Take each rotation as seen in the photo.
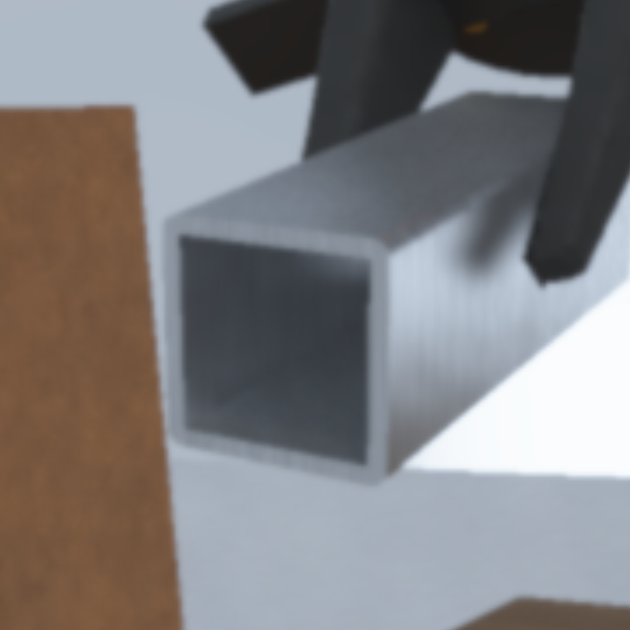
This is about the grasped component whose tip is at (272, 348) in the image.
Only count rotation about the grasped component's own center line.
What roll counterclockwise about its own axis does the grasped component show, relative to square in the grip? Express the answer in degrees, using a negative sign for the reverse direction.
-19

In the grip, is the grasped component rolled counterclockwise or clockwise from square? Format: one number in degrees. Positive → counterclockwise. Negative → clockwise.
-19
